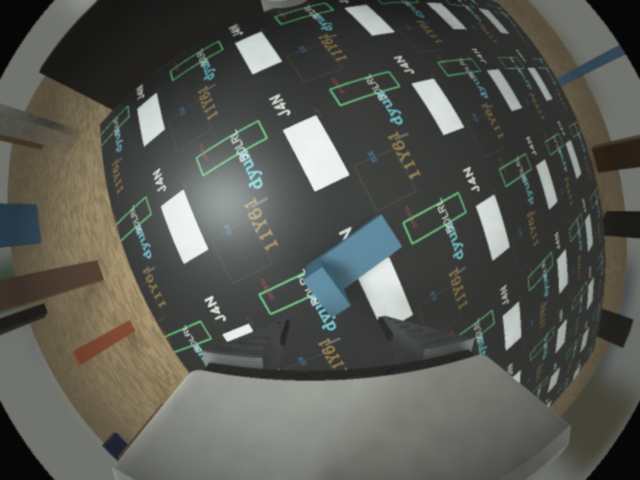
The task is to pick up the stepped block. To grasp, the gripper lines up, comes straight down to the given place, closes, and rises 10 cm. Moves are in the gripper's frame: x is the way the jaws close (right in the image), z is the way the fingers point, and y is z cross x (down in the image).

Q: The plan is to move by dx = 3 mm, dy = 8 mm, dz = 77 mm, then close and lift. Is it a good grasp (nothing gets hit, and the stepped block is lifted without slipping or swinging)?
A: Yes.

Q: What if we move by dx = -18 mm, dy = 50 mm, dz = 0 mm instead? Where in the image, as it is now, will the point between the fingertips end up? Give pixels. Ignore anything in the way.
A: [309, 378]

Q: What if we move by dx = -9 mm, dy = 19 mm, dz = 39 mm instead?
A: [321, 323]

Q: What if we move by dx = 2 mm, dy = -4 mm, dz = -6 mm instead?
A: [338, 319]

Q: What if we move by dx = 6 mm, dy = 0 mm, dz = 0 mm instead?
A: [343, 321]
